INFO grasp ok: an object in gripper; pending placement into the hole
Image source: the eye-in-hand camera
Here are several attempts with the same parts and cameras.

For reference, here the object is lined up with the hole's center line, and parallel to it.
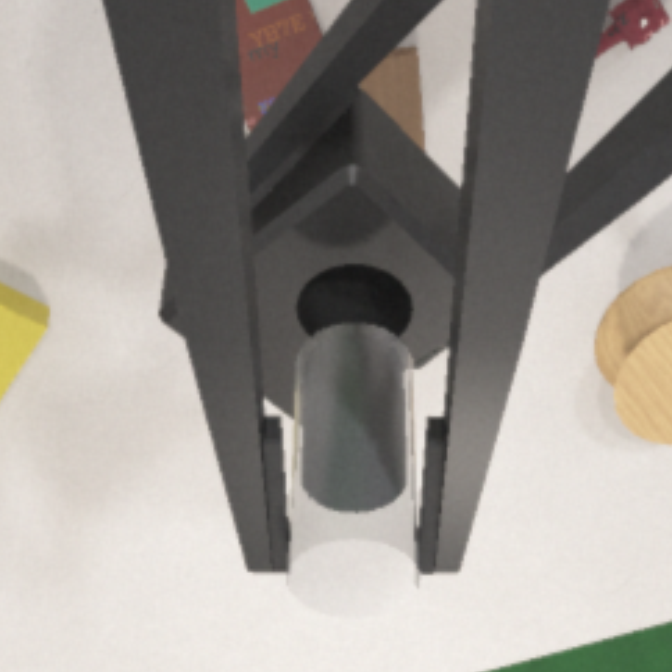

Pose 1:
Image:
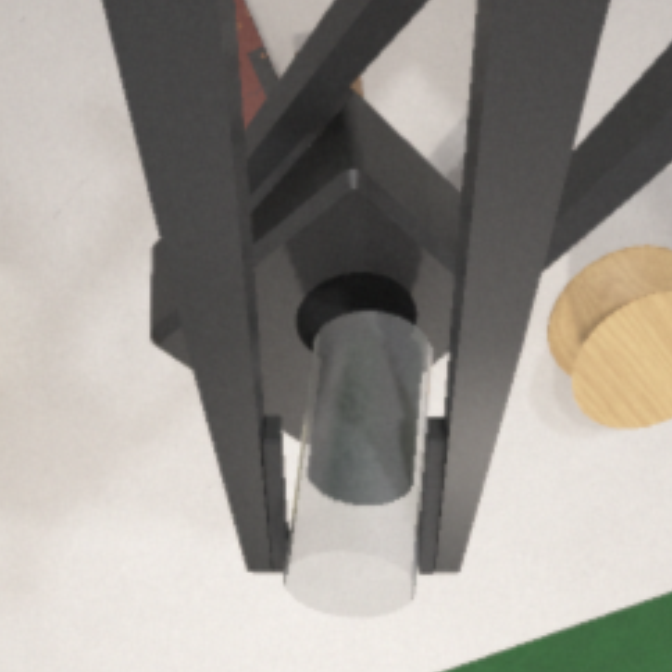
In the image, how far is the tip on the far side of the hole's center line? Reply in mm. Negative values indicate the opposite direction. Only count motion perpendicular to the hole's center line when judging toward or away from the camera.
+1.5
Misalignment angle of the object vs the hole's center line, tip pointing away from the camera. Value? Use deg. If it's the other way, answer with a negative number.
-5
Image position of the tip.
x=373, y=347
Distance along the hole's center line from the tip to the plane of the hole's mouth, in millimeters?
5.3 mm

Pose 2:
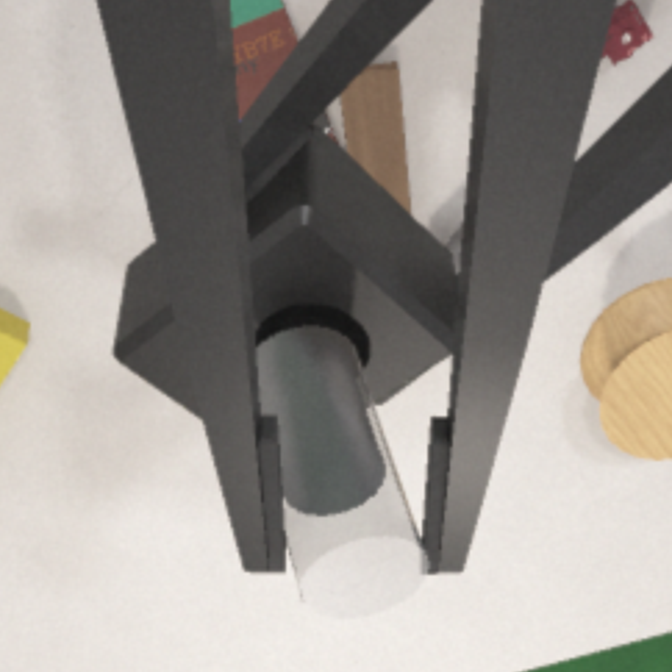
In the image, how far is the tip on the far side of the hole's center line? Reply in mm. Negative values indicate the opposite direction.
-1.0
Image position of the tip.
x=299, y=367
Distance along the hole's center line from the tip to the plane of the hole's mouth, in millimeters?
5.4 mm

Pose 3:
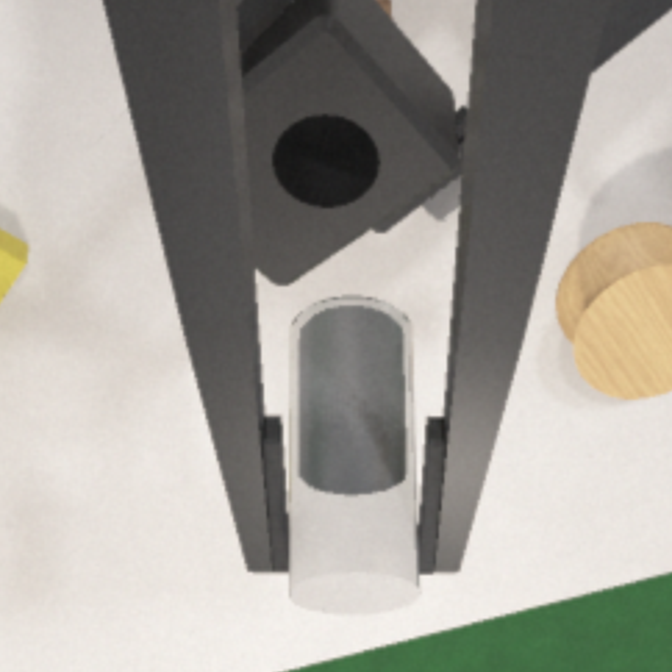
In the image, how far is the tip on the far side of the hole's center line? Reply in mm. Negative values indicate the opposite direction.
-6.4
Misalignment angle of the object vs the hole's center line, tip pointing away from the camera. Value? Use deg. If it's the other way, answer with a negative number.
-18
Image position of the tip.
x=351, y=325
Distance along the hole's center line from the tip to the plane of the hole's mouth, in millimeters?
51.5 mm

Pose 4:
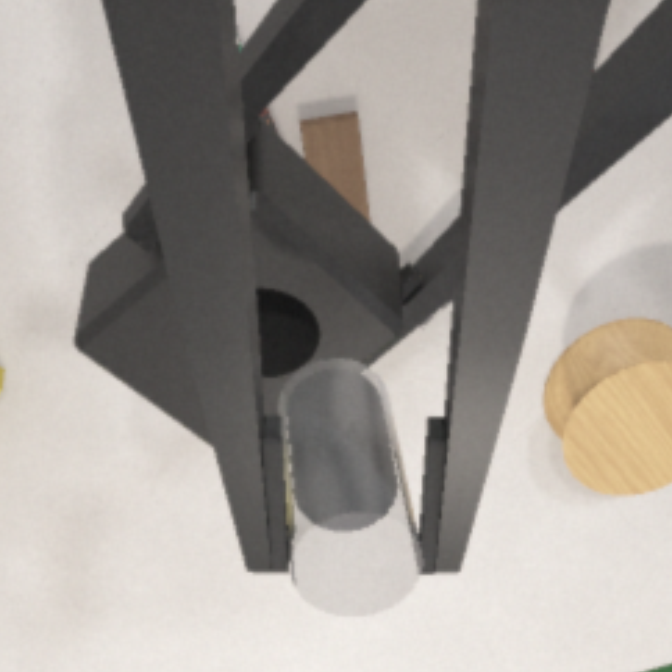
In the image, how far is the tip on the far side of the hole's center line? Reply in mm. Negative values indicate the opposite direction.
+3.1
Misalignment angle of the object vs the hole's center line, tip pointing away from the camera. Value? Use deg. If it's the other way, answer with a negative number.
+11
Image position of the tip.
x=333, y=405
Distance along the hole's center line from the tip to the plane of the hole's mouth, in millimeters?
14.5 mm

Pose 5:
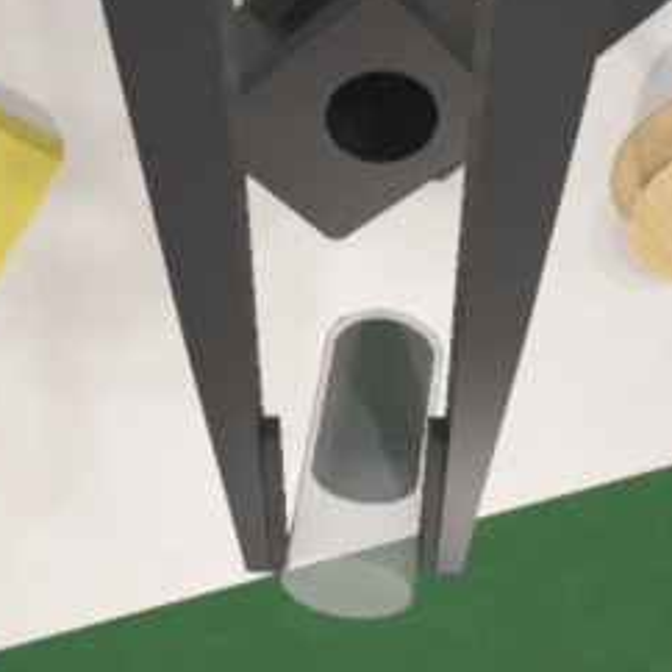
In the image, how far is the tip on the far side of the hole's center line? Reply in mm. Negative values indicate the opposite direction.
+5.0
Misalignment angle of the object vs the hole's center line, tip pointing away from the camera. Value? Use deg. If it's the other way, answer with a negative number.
-2
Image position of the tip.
x=385, y=344
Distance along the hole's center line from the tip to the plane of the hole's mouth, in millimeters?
46.8 mm

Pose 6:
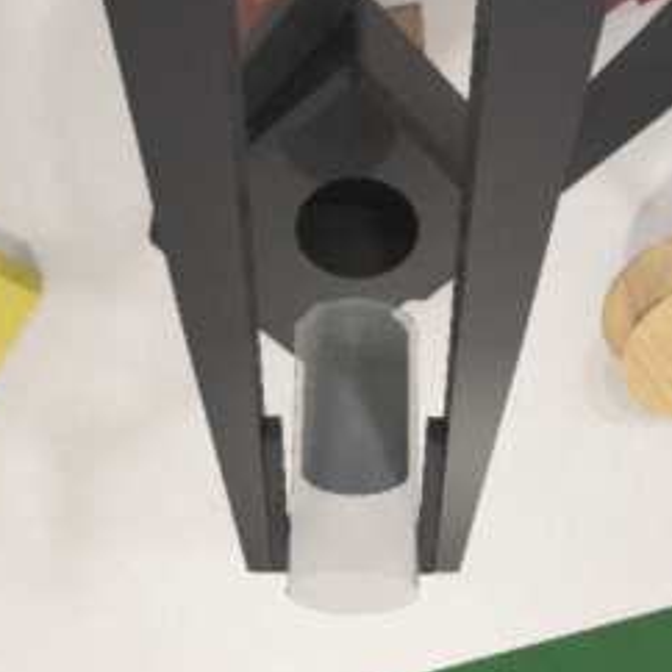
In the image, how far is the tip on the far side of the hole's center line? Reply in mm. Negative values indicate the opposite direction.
+6.2
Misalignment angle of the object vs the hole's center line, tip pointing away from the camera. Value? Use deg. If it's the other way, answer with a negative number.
-16
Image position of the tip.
x=357, y=327
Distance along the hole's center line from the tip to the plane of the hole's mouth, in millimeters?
15.7 mm

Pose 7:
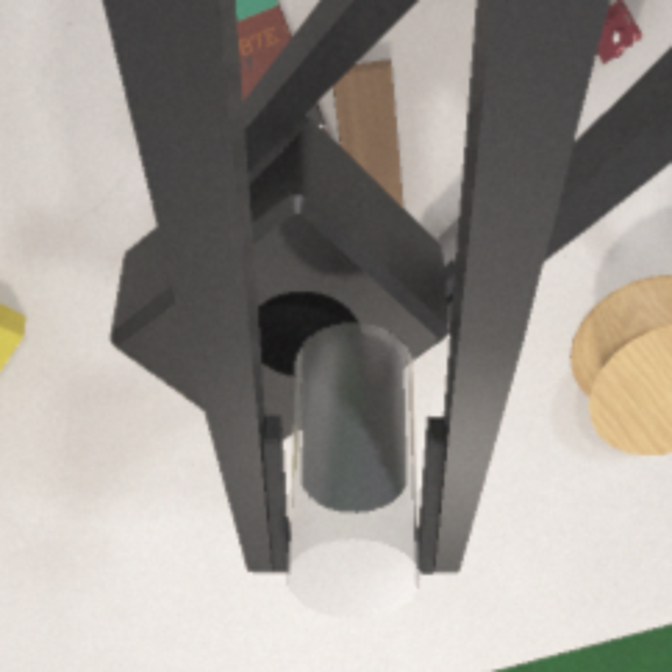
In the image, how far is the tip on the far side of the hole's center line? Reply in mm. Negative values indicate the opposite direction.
-4.1
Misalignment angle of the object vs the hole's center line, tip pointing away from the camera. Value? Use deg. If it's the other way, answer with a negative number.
0
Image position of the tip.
x=354, y=362
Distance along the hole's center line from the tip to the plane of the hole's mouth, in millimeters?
10.4 mm
